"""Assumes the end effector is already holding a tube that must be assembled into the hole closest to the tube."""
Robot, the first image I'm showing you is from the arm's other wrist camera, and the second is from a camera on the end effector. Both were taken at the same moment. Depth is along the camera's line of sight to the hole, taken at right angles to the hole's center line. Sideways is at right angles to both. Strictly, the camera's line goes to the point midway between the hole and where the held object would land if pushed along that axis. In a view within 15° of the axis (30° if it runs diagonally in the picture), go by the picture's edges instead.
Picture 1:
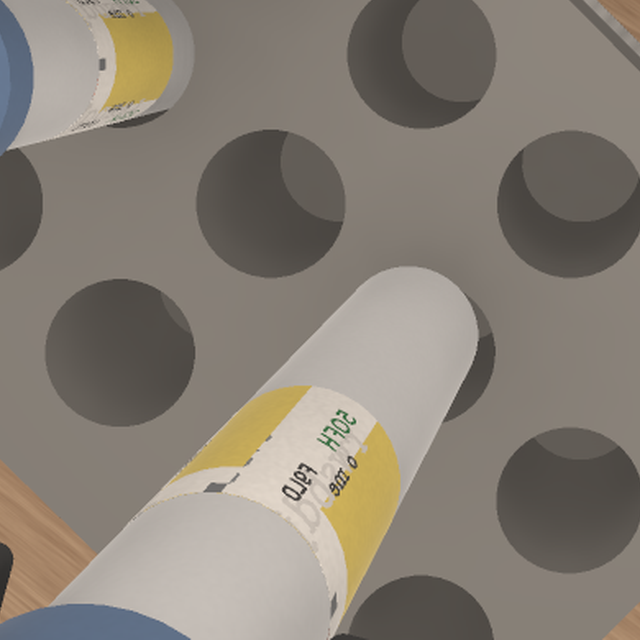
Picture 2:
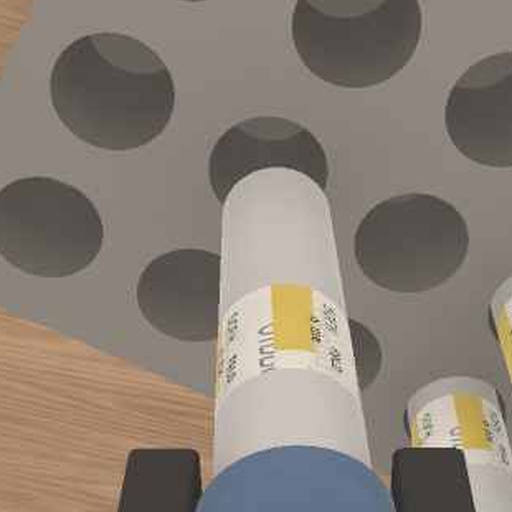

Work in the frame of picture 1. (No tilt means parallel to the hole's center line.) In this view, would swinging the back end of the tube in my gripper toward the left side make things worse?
Yes
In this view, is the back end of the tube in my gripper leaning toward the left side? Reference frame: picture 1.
Yes
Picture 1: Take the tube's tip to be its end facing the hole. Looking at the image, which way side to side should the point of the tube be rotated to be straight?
Left
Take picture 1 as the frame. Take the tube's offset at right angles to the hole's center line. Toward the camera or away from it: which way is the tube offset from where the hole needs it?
Toward
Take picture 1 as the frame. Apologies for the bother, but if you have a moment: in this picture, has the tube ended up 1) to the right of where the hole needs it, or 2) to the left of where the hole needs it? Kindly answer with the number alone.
2
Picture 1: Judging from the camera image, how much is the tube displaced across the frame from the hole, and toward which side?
3.4 mm toward the left
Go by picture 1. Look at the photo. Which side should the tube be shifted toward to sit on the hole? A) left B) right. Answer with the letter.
B
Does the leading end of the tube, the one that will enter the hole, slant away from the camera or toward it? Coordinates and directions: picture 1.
toward
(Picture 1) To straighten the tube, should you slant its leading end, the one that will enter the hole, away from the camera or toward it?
away
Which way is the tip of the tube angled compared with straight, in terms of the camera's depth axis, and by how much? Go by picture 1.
Toward the camera, 3°
